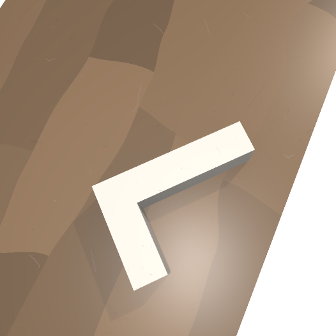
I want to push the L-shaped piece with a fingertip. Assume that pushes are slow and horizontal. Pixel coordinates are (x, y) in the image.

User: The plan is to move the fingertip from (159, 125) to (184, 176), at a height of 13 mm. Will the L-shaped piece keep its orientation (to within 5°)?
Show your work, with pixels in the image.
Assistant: In the image, it goes mostly down.
The center of mass is at (164, 194).
The push's line passes right of the center of mass.
Pushing down, right of the center of mass, turns it clockwise.
Answer: No.
